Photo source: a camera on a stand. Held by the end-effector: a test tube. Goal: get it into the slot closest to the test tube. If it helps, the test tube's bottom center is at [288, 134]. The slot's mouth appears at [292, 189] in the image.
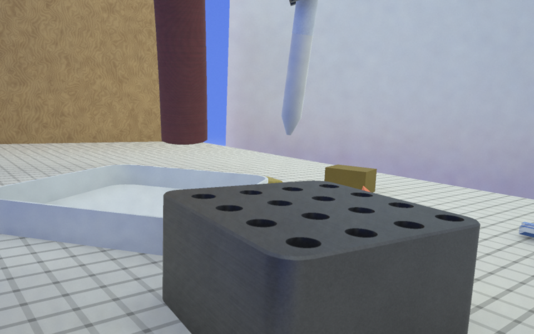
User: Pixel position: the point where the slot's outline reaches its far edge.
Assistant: [292, 187]

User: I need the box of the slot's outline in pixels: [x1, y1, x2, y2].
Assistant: [281, 187, 303, 191]

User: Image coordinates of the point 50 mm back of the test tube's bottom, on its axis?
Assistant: [302, 35]

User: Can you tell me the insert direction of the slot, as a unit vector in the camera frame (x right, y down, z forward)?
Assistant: [-0.04, 0.99, 0.14]

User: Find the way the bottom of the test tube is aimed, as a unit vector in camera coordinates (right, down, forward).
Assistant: [-0.12, 0.95, 0.28]

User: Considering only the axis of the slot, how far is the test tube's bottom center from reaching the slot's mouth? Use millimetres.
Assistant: 27.7 mm

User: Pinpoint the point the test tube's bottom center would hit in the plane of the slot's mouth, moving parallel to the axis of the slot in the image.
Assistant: [286, 186]

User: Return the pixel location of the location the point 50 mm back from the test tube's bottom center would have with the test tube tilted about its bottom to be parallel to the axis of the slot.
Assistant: [293, 35]

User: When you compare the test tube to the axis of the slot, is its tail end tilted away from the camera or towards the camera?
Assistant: towards

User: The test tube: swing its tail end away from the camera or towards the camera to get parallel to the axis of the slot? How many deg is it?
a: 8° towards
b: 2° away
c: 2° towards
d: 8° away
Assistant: d

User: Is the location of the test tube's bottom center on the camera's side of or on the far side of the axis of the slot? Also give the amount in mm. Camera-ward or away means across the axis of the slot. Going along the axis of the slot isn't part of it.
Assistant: Hard to tell from this view: probably between 2.0 mm to the camera's side and 10.0 mm to the far side. A closer look or another angle would help.

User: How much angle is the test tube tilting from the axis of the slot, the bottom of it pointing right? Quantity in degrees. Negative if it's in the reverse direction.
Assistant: -5

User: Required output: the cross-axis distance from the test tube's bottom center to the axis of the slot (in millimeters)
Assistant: 6.9 mm
